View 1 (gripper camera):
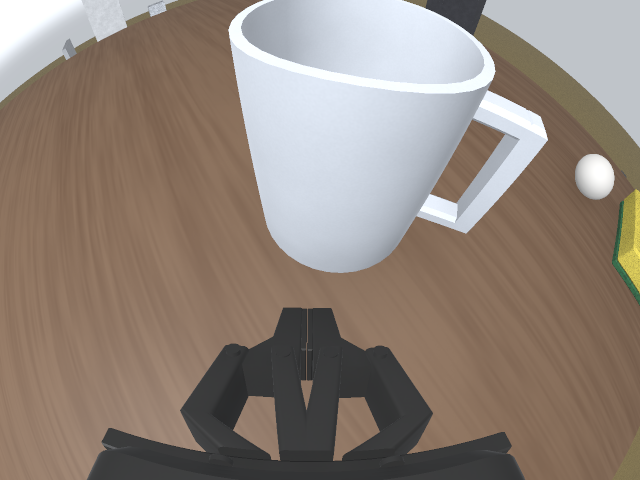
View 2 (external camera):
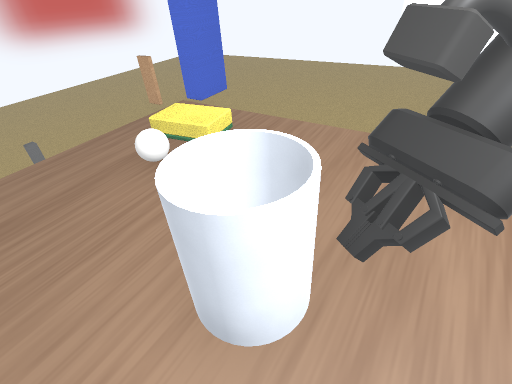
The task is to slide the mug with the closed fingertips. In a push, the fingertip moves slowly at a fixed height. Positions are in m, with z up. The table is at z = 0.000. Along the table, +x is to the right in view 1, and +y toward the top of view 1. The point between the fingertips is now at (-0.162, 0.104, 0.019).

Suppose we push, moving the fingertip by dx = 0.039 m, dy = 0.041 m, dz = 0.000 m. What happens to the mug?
It slides, and turns counterclockwise by about 20° (seen from above).

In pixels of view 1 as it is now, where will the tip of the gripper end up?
(393, 232)
